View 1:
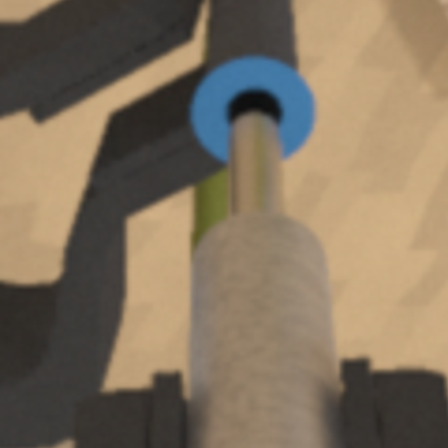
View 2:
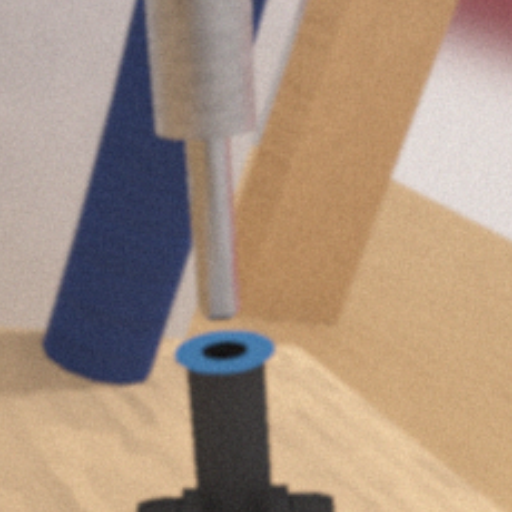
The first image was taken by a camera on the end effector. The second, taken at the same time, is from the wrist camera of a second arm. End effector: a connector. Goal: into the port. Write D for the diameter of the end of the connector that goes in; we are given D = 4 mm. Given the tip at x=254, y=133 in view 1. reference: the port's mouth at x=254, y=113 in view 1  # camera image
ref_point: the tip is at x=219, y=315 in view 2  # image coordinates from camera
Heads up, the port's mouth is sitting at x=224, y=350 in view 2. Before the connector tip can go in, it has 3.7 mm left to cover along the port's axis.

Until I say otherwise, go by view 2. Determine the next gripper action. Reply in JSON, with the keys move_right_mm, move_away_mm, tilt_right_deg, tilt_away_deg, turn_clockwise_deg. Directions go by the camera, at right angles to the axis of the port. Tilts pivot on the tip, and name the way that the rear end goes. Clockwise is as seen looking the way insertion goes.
{"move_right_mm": 0.3, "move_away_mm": -0.1, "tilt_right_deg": 0, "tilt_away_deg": 0, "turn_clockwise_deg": 0}
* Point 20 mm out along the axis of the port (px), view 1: x=259, y=257
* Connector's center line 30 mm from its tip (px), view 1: x=263, y=385
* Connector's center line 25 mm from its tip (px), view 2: x=201, y=49
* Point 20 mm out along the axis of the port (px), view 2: x=210, y=146
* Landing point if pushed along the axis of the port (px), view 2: x=222, y=350
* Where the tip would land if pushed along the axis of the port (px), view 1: x=253, y=110
